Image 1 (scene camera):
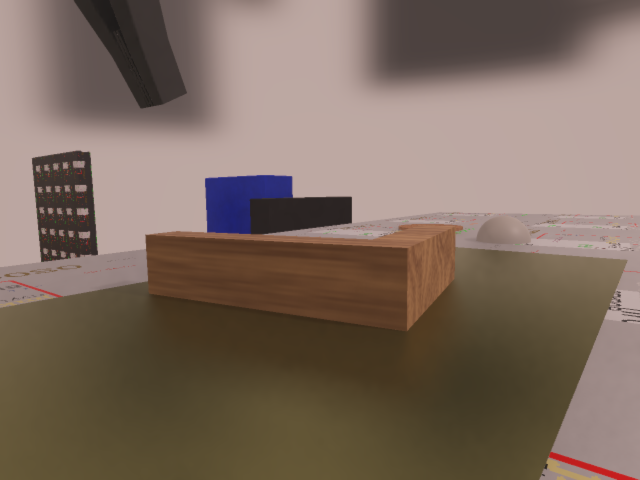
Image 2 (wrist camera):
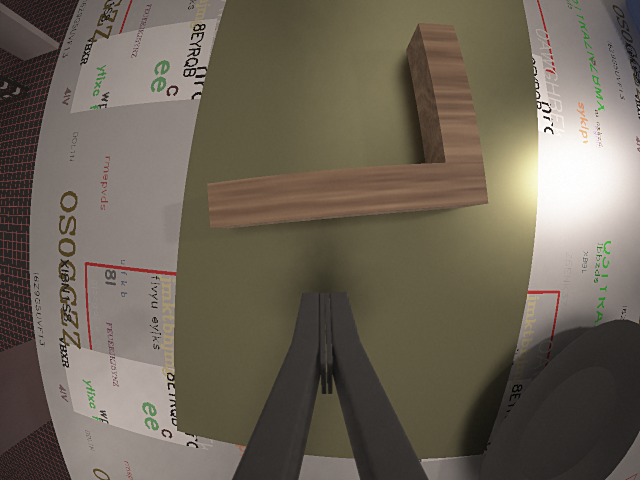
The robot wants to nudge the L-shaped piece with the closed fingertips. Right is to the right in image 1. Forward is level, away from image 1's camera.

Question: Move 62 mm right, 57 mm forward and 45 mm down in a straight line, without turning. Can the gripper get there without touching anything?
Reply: Yes
